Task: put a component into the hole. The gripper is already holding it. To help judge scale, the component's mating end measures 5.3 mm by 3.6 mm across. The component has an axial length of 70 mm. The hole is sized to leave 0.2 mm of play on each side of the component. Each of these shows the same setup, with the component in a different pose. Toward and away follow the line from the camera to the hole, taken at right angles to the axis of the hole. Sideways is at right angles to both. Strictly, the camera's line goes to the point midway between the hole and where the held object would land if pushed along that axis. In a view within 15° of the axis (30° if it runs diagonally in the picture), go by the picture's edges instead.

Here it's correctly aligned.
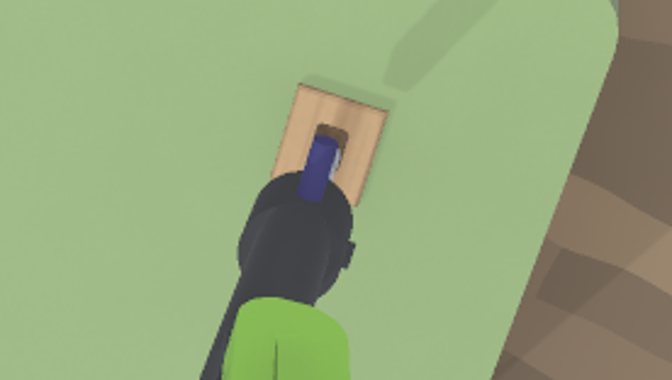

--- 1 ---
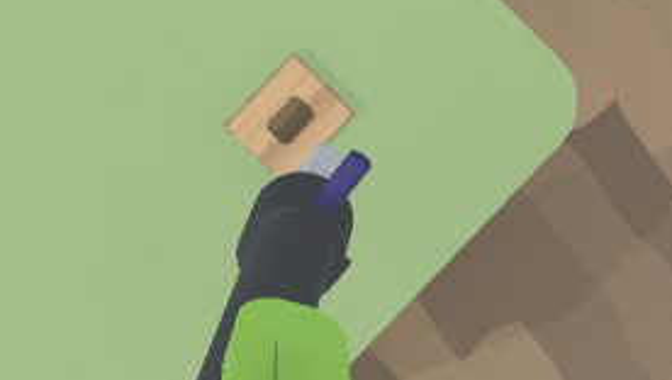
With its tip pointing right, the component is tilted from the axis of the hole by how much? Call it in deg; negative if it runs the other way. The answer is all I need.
15
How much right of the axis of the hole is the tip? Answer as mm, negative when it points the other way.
1.5
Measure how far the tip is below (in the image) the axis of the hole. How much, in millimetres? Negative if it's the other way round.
2.9

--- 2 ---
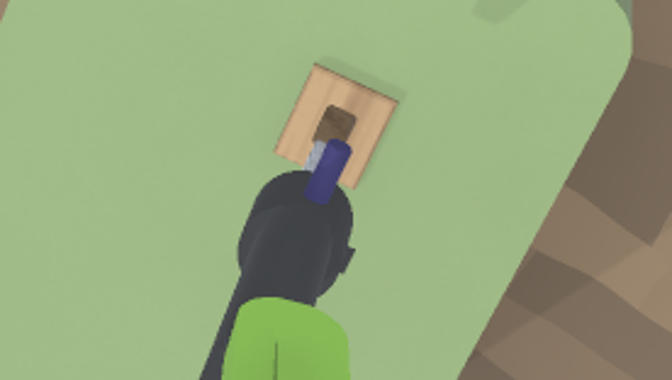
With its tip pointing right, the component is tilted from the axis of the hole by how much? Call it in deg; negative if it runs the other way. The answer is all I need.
0
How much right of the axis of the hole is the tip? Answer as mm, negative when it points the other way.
-0.1
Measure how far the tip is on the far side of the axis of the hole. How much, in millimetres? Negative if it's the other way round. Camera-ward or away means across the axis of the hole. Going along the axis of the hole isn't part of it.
0.1

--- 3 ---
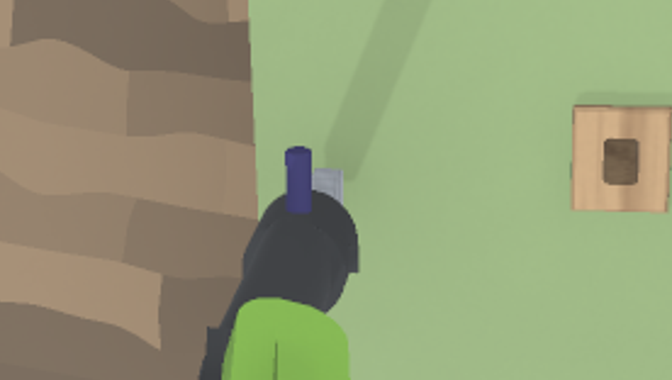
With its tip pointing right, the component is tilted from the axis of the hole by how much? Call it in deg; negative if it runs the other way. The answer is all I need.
1
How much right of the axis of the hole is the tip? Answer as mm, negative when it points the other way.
-33.1
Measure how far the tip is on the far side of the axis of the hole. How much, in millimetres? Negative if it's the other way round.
9.1

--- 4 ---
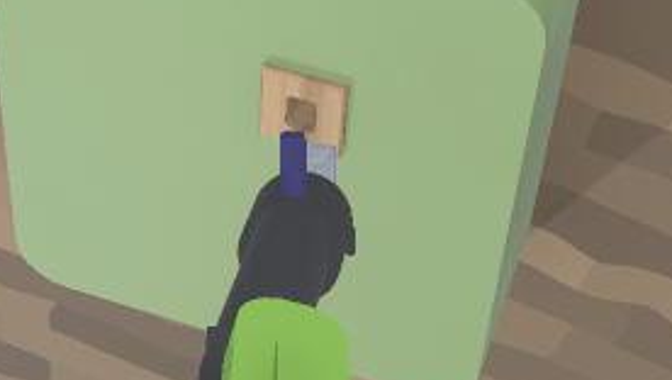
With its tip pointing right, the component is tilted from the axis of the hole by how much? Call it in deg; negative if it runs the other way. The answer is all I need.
-1
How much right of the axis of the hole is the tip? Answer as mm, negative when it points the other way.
4.8
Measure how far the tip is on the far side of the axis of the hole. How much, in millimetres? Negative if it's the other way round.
-9.2

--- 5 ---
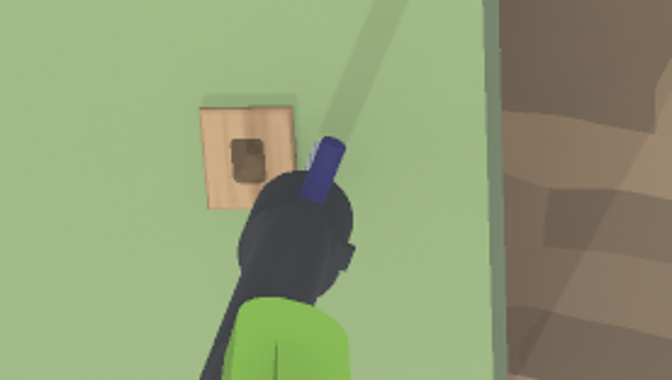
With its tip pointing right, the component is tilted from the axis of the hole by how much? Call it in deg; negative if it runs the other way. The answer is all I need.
0
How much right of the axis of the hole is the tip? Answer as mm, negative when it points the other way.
8.2
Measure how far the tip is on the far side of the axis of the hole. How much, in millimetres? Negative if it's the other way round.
-3.8

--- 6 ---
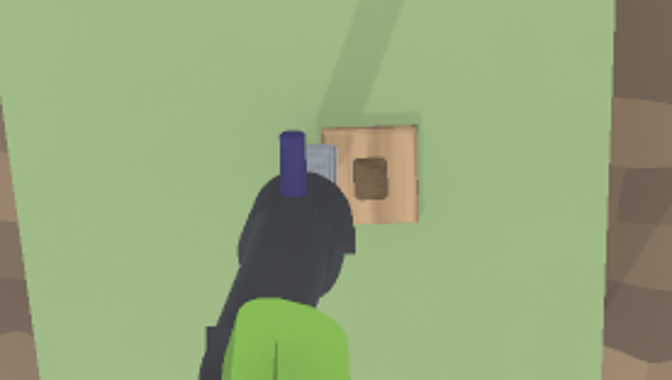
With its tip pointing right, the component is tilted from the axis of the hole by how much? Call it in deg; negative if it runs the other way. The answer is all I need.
7
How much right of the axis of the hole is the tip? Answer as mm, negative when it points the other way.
-5.8
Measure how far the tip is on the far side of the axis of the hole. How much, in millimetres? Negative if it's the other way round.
-2.4

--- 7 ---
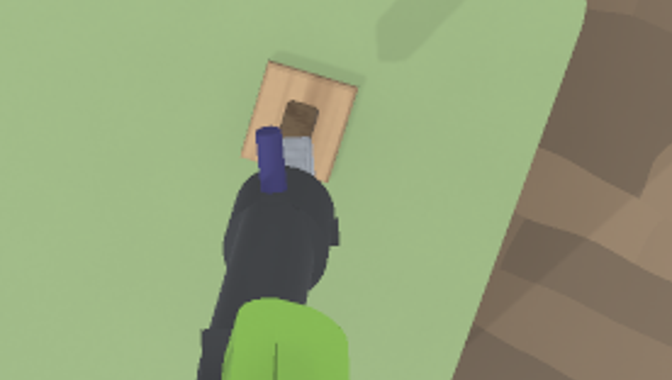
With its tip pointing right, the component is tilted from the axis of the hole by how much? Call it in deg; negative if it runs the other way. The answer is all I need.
0
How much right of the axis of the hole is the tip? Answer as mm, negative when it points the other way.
1.0
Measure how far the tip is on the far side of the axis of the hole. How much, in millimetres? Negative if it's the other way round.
1.3
